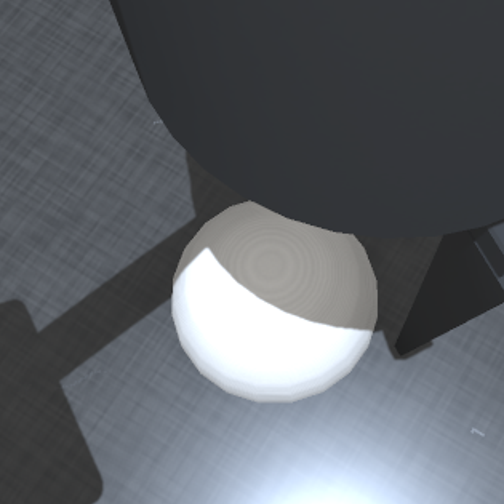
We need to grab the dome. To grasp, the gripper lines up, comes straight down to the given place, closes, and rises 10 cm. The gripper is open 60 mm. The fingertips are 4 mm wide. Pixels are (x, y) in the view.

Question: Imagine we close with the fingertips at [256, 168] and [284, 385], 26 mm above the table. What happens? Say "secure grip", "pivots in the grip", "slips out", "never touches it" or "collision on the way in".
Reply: slips out
